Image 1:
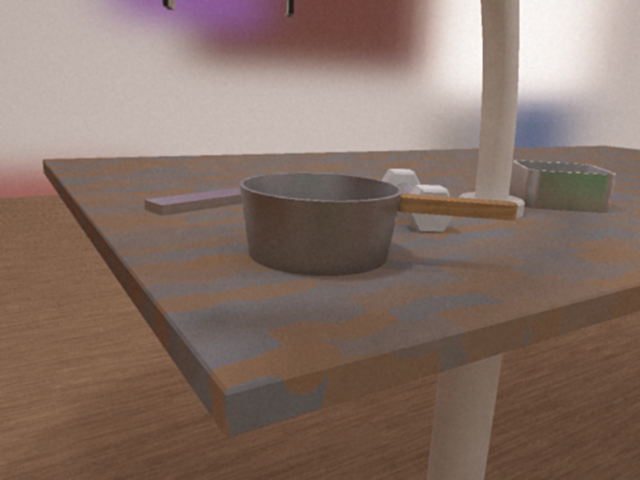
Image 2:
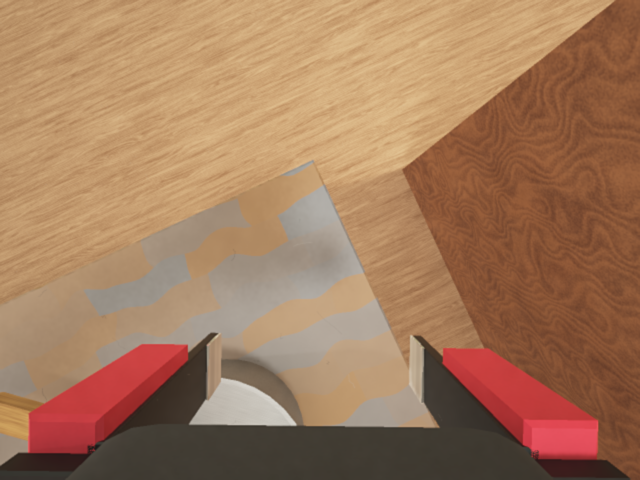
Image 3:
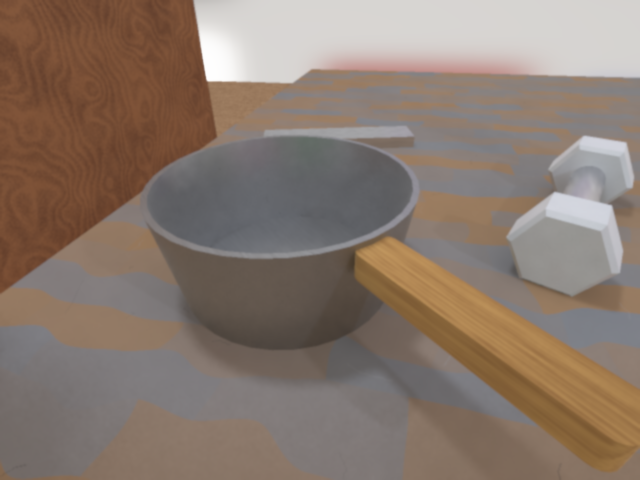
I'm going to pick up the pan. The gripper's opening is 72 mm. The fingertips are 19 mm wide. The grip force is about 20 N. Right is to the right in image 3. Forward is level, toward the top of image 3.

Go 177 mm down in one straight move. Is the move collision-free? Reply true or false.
true
